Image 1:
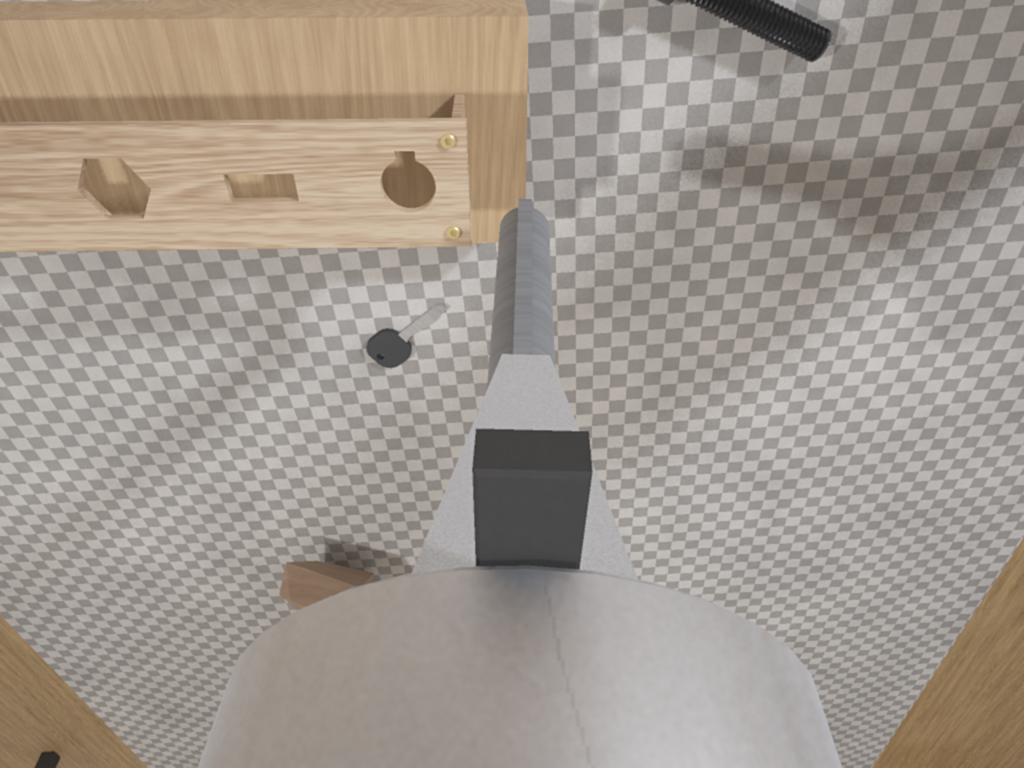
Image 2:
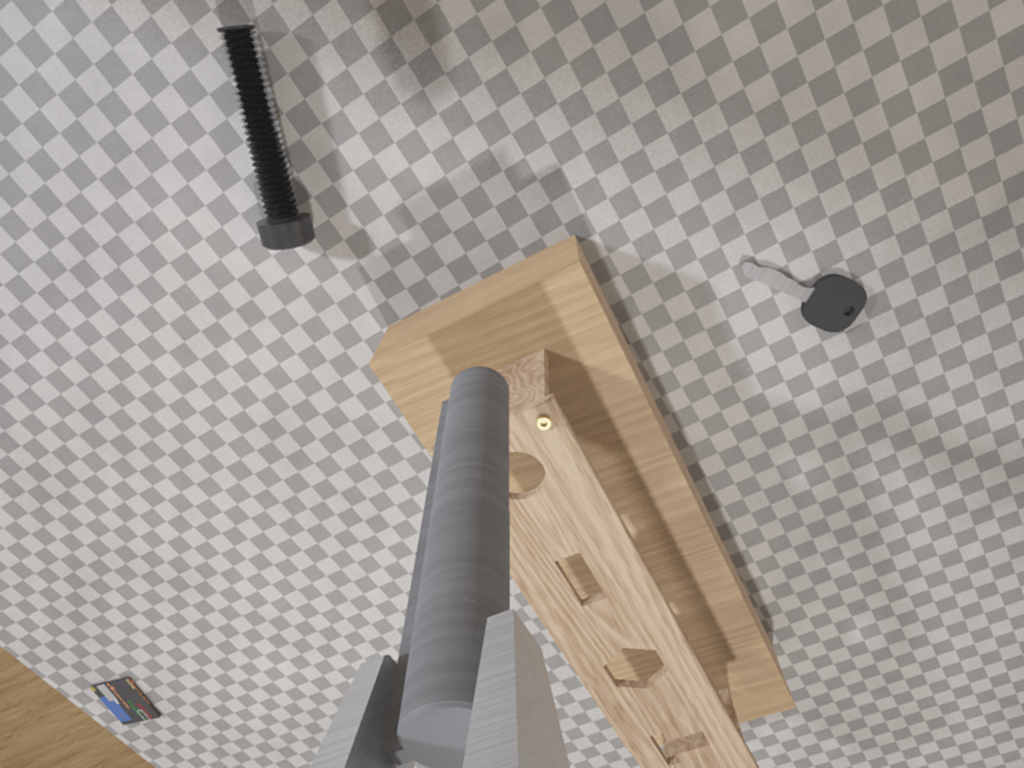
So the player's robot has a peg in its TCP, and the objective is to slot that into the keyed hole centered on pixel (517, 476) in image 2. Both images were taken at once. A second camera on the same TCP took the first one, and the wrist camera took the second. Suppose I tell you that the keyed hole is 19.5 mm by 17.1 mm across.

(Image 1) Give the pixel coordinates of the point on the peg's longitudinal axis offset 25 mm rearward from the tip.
[523, 271]

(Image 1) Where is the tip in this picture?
[524, 228]

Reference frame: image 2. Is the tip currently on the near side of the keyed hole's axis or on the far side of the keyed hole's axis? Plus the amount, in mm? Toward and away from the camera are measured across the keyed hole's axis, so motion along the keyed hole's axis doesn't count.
34.1 mm to the near side

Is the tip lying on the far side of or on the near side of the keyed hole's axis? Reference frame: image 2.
Near side

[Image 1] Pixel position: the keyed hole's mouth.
[408, 186]

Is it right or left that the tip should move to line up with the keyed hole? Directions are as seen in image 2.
Right

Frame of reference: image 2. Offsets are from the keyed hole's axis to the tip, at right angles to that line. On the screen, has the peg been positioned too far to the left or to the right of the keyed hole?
It has been positioned too far to the left.

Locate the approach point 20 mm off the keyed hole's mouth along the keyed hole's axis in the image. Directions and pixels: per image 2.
[514, 519]

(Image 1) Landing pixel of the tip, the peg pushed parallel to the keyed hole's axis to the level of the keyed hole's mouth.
[522, 209]

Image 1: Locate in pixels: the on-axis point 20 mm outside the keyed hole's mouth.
[401, 214]

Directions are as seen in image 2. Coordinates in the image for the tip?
[479, 391]

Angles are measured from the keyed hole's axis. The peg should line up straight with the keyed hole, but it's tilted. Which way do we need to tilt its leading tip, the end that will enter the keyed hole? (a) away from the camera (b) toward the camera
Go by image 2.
a

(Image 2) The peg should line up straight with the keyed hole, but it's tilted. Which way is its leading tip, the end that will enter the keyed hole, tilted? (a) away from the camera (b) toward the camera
b

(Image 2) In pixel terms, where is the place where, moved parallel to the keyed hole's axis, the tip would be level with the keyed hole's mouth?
[483, 368]
